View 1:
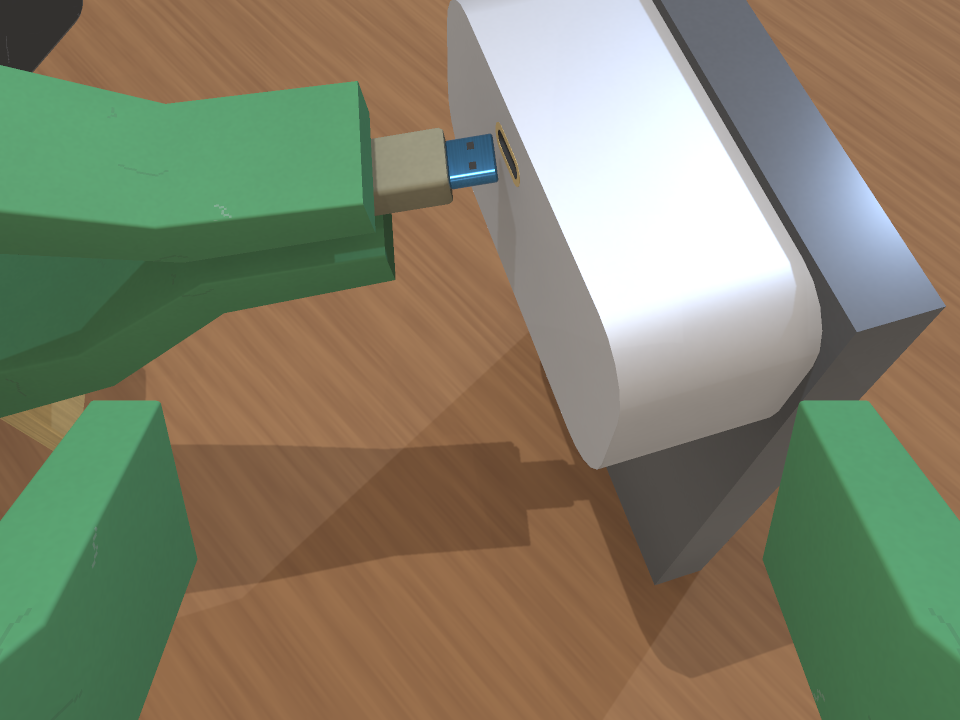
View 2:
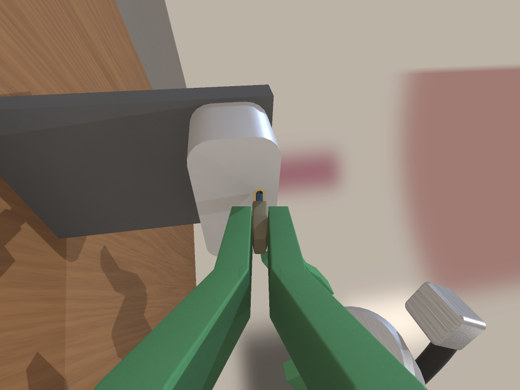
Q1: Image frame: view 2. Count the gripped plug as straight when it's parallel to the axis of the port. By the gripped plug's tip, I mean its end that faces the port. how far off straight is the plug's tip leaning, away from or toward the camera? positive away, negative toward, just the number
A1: +13.9°

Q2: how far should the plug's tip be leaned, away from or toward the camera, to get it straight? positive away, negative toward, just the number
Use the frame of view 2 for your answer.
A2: -13.9°

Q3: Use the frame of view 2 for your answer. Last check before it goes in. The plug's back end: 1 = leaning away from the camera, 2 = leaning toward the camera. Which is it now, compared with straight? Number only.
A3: 2

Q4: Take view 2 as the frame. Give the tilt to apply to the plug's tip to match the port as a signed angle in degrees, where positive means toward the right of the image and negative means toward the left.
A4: -6.9°
